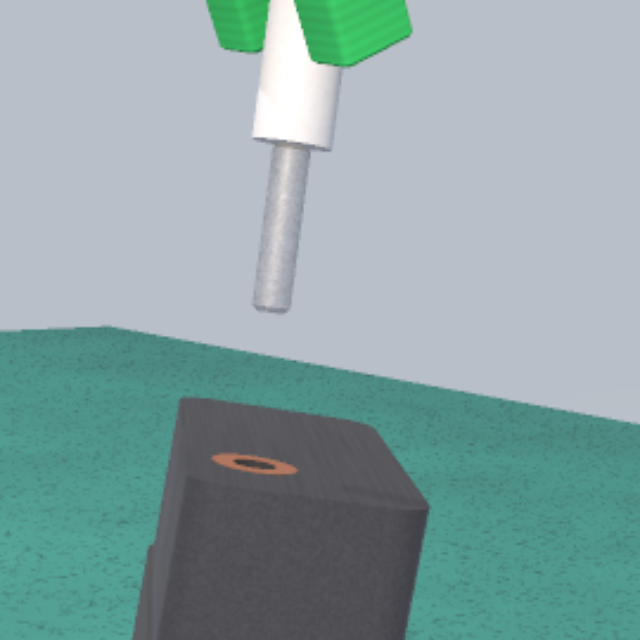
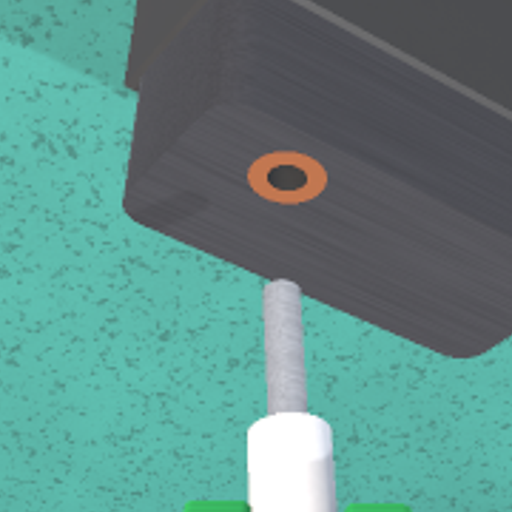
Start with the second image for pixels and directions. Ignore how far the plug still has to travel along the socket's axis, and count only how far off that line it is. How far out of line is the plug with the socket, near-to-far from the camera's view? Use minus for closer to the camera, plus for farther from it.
-1.5 mm

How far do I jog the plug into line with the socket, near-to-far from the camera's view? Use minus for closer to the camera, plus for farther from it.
+1.5 mm

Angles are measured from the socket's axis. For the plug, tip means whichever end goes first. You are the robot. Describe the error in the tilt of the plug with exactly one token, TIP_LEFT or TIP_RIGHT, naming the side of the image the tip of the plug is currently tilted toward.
TIP_LEFT

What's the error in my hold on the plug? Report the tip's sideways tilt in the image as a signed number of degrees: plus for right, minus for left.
-5°
